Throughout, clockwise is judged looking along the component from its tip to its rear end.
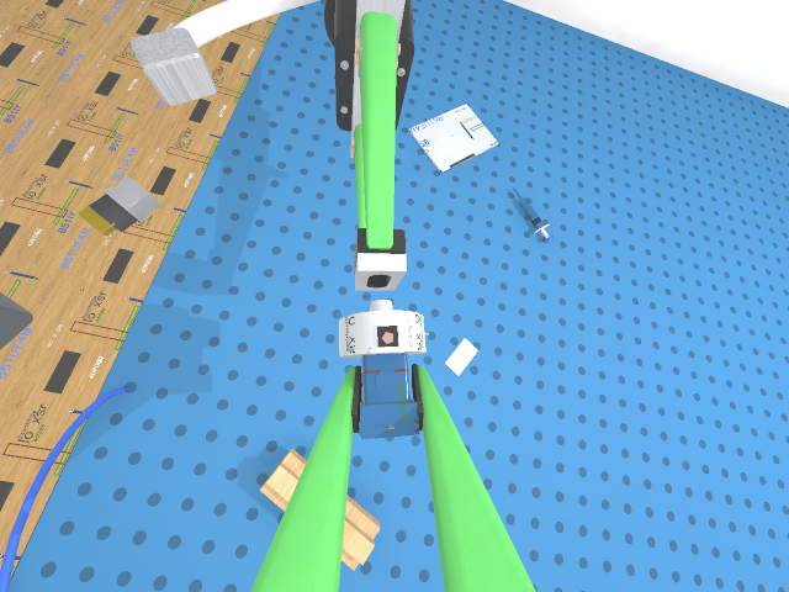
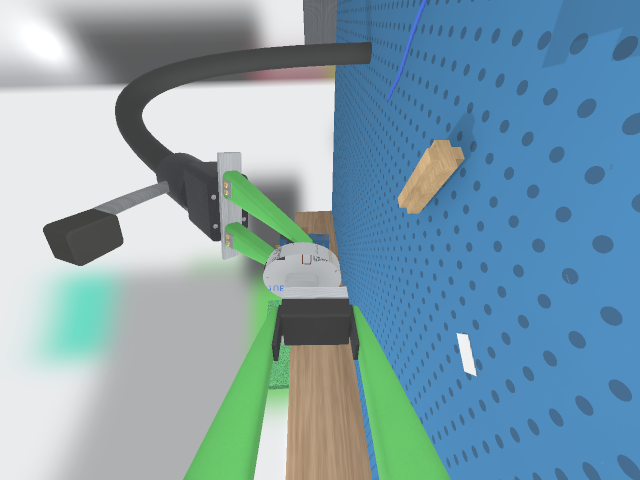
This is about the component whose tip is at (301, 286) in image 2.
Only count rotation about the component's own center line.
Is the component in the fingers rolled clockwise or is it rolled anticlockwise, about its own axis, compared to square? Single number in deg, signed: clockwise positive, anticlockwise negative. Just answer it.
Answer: -5.7

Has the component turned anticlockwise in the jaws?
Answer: Yes
